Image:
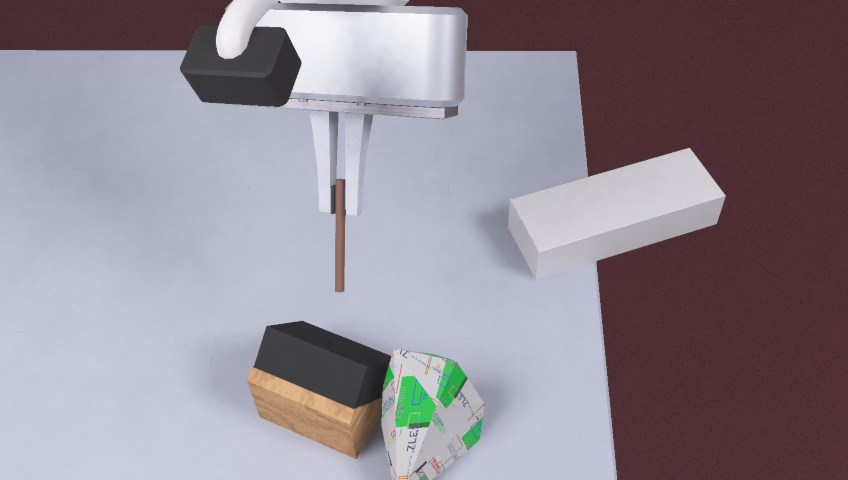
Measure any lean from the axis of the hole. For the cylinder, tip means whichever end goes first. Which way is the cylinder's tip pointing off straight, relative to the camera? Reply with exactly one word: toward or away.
away
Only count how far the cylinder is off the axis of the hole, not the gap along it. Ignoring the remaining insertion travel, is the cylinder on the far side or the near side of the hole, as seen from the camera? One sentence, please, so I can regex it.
It is on the near side.
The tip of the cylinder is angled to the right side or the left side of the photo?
It is angled to the right side.
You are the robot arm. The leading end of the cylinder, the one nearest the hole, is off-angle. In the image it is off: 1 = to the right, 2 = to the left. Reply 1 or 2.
1
